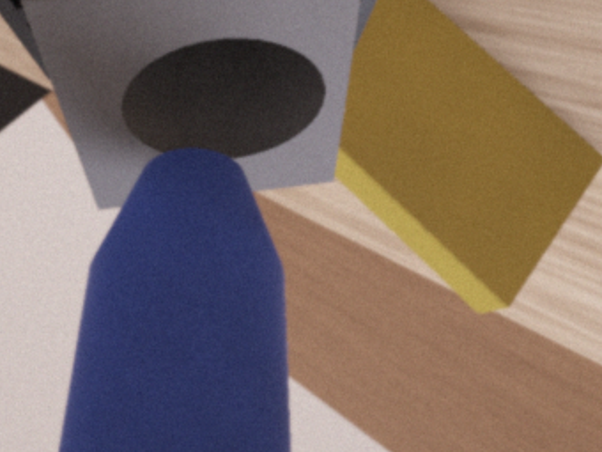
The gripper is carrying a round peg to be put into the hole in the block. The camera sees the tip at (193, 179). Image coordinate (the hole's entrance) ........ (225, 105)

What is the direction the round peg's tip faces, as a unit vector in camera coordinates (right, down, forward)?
[-0.03, -0.71, 0.70]

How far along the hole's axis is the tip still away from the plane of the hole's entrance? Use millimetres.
8 mm

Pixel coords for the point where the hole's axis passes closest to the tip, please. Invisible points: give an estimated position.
(230, 146)

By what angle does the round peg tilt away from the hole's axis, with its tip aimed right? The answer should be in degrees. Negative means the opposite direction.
6.4

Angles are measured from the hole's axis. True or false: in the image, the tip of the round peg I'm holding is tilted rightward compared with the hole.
True

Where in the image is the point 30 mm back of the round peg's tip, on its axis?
(182, 361)

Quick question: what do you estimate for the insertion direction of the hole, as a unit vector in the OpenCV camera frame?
[-0.14, -0.76, 0.64]

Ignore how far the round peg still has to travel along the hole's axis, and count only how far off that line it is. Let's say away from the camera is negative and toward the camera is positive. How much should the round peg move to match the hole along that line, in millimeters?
+9 mm

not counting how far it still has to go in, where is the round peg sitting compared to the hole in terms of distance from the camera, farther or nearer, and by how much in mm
farther, 9 mm

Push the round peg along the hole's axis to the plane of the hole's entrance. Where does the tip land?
(190, 139)

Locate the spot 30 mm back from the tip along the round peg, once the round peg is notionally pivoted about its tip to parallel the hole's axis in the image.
(207, 365)

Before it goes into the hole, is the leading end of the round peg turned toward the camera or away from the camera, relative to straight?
away

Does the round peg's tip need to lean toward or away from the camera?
It needs to lean toward the camera.
